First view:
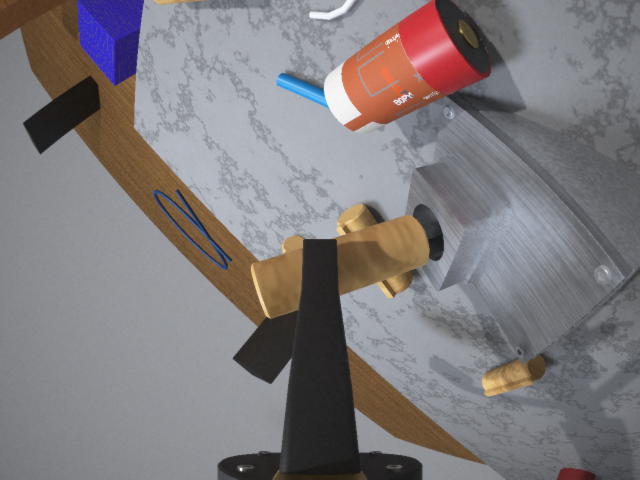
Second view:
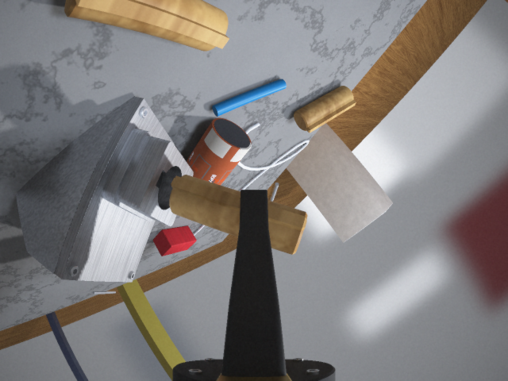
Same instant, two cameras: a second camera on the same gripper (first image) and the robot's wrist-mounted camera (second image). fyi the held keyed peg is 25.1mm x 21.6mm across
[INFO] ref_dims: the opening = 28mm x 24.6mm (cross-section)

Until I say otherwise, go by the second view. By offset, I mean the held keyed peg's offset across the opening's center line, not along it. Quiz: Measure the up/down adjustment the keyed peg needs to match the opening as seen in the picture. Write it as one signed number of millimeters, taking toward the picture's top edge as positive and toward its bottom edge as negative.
+1.3 mm

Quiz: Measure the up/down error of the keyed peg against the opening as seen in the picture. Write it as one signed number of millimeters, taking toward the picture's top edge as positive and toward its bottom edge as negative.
-1.3 mm

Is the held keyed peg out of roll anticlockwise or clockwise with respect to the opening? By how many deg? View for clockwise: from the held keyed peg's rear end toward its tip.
11° clockwise

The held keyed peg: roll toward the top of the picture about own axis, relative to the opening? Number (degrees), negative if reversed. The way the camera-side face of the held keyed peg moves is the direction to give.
11

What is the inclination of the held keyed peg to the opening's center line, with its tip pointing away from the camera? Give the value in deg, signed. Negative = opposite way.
0
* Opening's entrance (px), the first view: (427,232)
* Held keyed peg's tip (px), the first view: (416,239)
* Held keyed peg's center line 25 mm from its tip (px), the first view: (360,258)
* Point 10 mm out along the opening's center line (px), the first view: (406,239)
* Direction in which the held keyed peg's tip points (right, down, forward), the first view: [0.94, -0.30, 0.15]
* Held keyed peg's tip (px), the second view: (179,193)
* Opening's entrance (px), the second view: (170,188)
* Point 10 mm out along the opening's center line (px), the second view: (186,193)
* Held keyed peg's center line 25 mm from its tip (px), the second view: (222,208)
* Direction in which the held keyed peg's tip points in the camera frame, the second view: [-0.94, -0.29, 0.16]
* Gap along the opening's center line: 6.0 mm
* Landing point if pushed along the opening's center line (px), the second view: (169,190)
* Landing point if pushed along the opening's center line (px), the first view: (429,235)
